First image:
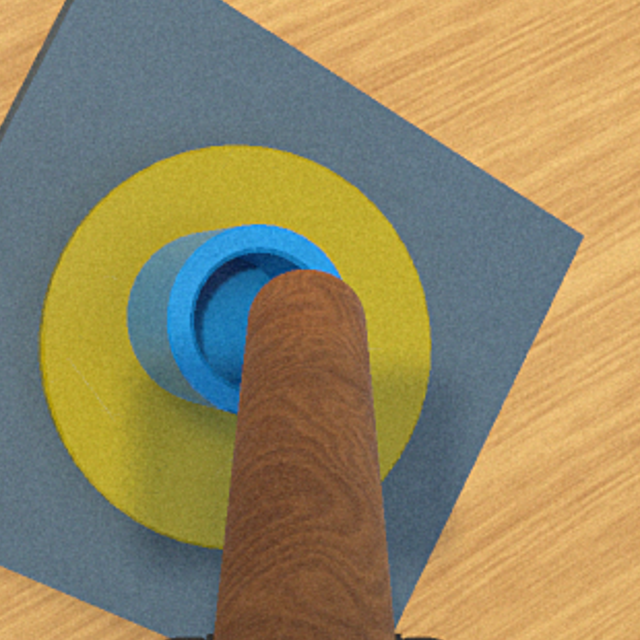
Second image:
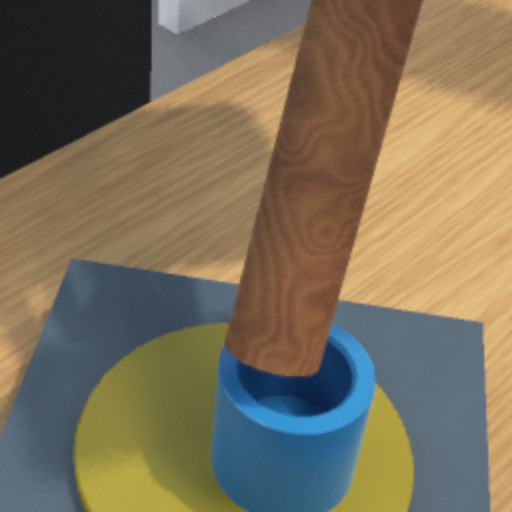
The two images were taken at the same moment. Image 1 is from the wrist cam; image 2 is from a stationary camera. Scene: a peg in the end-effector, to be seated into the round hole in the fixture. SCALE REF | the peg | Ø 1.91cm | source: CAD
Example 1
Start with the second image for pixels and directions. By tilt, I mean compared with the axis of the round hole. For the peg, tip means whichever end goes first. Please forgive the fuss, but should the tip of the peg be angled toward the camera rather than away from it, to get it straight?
No

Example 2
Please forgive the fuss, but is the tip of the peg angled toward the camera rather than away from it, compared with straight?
Yes

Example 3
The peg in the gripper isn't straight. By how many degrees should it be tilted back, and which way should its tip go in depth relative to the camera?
28°, tip away from the camera

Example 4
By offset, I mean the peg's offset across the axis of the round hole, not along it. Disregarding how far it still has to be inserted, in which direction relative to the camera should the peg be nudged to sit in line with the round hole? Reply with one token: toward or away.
away

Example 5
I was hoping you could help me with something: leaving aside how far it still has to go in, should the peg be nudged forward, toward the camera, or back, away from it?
back

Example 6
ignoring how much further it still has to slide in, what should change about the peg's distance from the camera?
make it farther

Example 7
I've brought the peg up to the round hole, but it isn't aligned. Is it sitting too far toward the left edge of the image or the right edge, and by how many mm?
The left edge, 5.3 mm

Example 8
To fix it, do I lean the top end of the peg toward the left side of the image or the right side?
Left side
